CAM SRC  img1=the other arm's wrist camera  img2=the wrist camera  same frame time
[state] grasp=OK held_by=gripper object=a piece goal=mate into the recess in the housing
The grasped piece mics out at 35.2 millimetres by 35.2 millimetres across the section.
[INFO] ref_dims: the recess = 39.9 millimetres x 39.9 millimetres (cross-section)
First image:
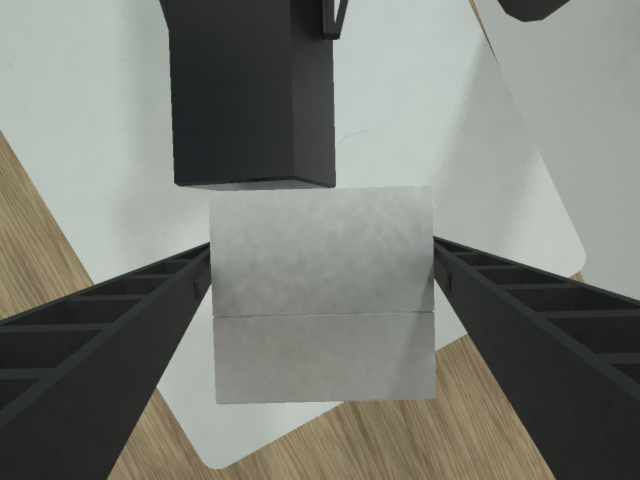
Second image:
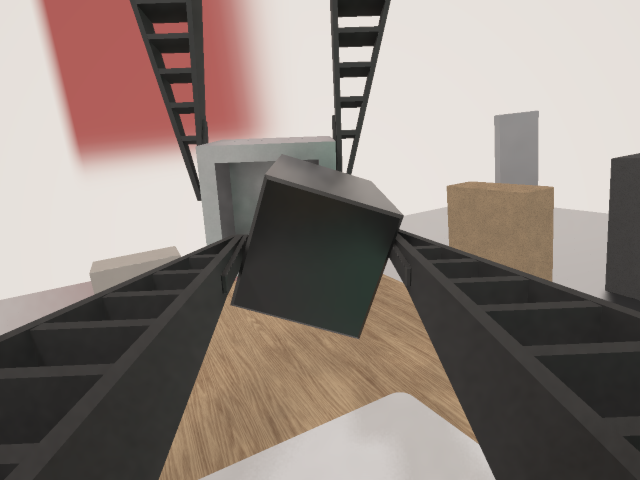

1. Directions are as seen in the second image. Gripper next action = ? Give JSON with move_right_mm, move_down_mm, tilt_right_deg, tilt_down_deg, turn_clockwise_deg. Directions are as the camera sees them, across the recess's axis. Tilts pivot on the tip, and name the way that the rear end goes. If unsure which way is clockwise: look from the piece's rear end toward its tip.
{"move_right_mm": -17.1, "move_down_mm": 1.1, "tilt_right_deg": 0, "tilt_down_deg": 0, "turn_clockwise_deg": -19}
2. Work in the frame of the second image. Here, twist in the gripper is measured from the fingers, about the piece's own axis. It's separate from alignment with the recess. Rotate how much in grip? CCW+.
+19°
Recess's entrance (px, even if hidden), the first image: (320,195)
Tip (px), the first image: (262,187)
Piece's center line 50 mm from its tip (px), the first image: (257,15)
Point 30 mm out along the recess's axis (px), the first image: (317,93)
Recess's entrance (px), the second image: (270,212)
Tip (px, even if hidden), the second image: (313,210)
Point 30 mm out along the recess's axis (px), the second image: (262,231)
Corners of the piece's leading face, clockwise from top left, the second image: (283,156), (368,182), (341,261), (261,238)
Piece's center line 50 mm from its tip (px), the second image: (314,248)
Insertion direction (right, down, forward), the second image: [-0.02, -0.27, 0.96]
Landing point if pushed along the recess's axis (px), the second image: (313,209)
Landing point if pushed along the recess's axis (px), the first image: (262,197)
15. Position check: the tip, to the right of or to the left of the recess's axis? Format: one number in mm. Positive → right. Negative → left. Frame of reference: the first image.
-17.2
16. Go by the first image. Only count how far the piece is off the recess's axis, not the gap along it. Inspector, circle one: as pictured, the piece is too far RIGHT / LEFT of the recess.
Left
